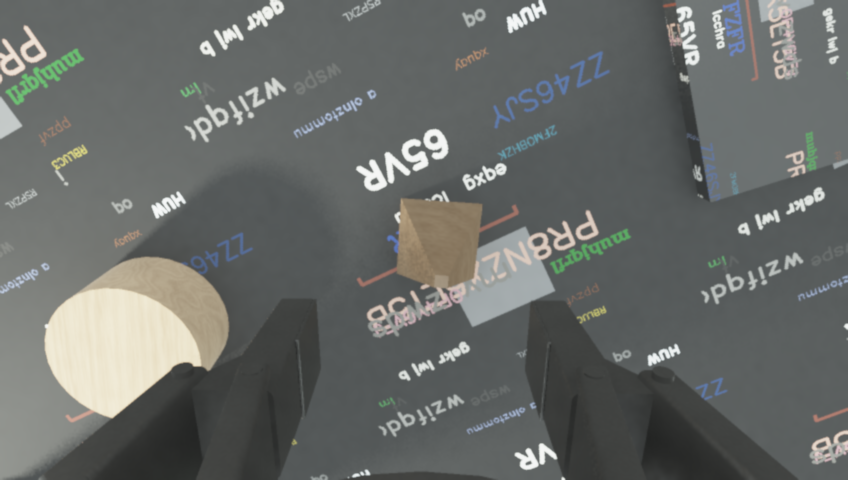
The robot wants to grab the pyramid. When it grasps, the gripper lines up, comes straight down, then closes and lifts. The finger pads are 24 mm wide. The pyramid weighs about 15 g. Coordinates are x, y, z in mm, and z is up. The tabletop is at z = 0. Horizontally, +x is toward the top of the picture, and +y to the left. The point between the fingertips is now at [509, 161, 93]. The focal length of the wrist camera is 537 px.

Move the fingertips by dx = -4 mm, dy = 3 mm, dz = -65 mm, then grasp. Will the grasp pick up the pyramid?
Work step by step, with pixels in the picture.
Open fingertips: [342, 262] and [492, 263]
Their height above the table: 27 mm
Way in: clear.
The fingers overlap it by 20 mm from their tips.
Width at the pads: 17 mm
Once gripped, the pads press on it about 20° from head-on.
Weight: about 15 g
Center of mass: [439, 250], 0 mm horizontally from the middle of where it's gripped
The pads can hold that.
Answer: Yes.
